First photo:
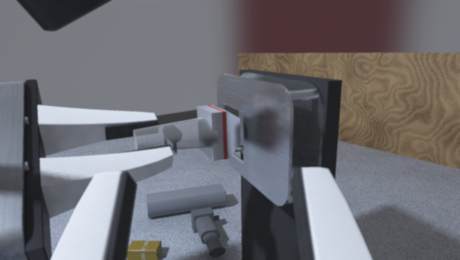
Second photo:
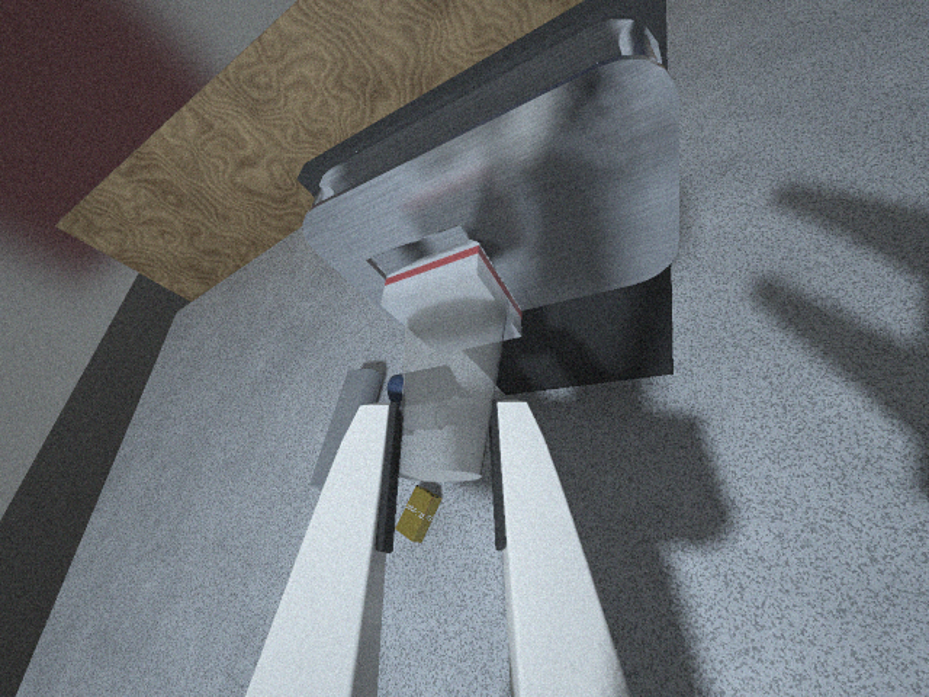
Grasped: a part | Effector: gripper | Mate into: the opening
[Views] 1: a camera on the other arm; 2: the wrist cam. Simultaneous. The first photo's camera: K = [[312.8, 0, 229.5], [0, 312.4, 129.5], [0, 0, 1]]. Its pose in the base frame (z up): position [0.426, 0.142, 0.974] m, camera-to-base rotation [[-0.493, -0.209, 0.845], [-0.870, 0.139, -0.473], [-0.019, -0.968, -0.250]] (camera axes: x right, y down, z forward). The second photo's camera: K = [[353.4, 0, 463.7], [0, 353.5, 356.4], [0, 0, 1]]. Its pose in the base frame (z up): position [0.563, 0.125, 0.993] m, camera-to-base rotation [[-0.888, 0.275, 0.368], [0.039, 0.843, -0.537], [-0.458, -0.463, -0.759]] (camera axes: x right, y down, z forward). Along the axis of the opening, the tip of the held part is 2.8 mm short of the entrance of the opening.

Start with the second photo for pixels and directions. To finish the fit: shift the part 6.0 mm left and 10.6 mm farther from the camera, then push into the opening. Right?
Yes. It's already straight, so go ahead.
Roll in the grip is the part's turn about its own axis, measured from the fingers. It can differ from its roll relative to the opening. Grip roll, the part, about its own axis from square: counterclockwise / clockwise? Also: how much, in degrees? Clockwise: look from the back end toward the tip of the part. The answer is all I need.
Counterclockwise, 28 degrees
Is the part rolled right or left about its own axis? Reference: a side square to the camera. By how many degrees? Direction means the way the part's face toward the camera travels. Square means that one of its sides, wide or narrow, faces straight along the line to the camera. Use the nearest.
Left, 34 degrees
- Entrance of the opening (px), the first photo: x=232, y=132
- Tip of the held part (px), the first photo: x=235, y=128
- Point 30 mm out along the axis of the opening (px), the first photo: x=190, y=137
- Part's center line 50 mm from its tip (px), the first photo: x=157, y=138
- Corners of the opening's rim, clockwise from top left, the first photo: x=223, y=104, x=242, y=112, x=243, y=162, x=224, y=148
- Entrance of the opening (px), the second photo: x=439, y=279
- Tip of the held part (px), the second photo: x=459, y=266
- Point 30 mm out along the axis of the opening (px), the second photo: x=428, y=356
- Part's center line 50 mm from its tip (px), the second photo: x=443, y=420
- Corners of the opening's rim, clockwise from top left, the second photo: x=369, y=260, x=459, y=227, x=503, y=296, x=424, y=316
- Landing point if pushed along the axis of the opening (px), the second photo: x=460, y=259
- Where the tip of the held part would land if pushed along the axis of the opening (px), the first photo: x=239, y=128
